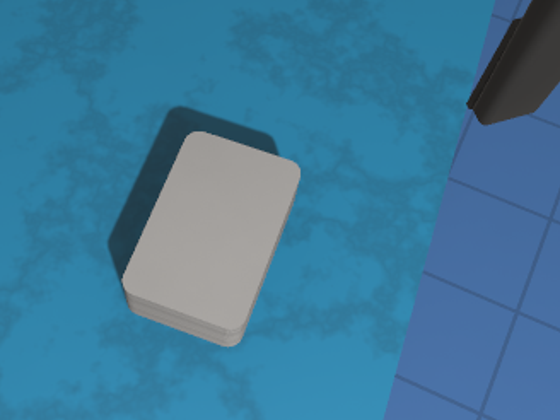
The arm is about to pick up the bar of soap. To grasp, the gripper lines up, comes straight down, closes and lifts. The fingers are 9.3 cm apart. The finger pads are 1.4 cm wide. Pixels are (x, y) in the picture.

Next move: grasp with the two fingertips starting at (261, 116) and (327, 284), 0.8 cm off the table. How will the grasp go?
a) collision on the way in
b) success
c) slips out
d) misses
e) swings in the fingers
c
